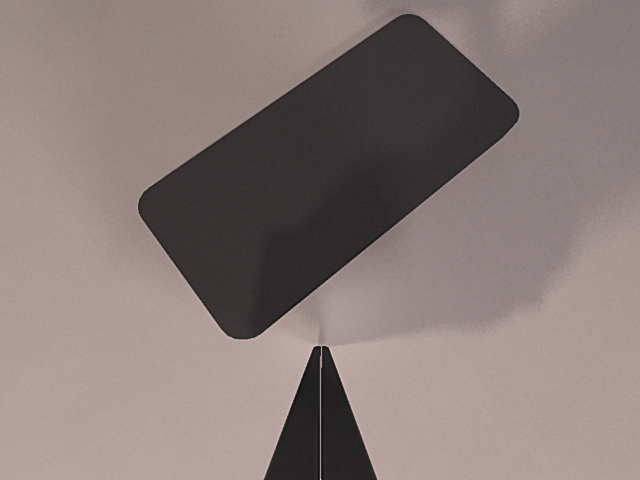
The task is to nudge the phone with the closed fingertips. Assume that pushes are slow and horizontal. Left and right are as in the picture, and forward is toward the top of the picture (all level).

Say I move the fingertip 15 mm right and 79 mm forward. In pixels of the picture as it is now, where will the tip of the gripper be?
(354, 161)

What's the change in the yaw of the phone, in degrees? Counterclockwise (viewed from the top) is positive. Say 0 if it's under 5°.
0

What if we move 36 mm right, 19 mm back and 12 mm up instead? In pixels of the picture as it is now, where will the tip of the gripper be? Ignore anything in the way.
(428, 413)

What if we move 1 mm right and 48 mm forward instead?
(324, 228)
